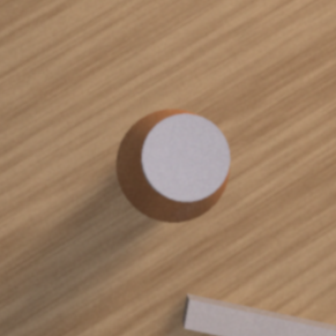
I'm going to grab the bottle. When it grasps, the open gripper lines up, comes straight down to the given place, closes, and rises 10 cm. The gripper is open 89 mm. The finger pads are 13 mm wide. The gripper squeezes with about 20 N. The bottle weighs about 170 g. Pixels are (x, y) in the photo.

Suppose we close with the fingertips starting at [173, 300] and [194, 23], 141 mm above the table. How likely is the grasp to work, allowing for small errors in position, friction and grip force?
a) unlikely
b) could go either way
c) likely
b
